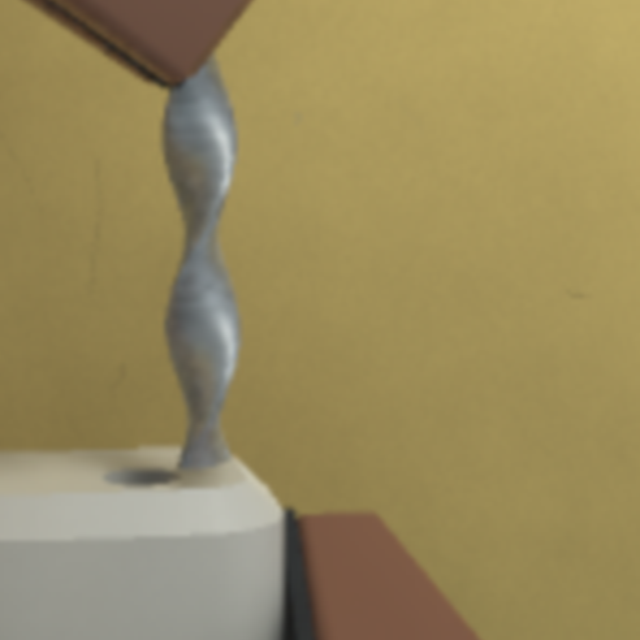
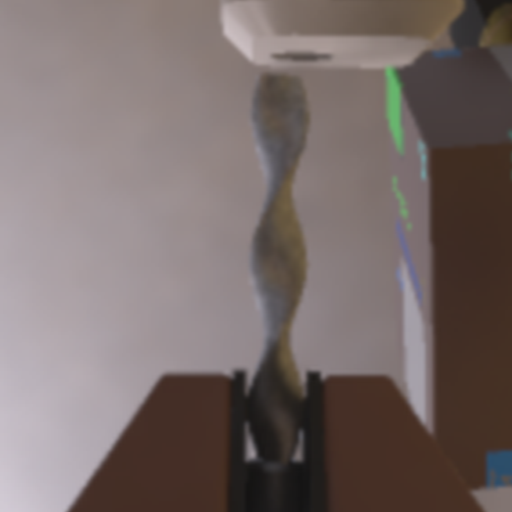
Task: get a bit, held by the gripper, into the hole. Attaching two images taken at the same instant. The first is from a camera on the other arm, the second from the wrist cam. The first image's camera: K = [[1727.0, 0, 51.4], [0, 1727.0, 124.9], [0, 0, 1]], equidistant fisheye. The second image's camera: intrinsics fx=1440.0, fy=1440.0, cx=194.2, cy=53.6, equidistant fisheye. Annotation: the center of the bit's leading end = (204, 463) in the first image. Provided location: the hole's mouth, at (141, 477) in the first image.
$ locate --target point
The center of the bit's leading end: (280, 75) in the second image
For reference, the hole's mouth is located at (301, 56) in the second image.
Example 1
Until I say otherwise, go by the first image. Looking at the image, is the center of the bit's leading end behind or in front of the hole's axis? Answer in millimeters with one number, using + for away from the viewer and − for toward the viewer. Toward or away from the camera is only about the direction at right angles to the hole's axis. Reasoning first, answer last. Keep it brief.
The first image: leading end at (204, 463), hole at (141, 477)
The second image: leading end at (280, 75), hole at (301, 56)
Let g be the gap along the axis, d the offset away from the first image's camera, and s the offset to the right in the first image
s ≈ 4.1 mm
In the first image it looks 0.8 mm out along the axis: 0.98 g + 0.22 d = 0.8
In the second image it looks -1.8 mm across the axis (right is positive): 0.99 d - 0.14 s = -1.8
Solving: g = 1.1 mm, d = -1.2 mm
So: -1.2
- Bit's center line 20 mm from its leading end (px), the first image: (199, 157)
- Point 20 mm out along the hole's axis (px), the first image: (136, 175)
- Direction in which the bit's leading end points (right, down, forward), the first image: [0.02, 1.00, 0.02]
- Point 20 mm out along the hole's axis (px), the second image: (298, 304)
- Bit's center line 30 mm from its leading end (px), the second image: (274, 434)
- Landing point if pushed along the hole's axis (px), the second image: (280, 62)
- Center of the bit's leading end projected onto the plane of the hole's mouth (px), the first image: (204, 480)
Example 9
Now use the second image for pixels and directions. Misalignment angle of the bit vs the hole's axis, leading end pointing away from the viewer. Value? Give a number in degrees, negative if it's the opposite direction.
0
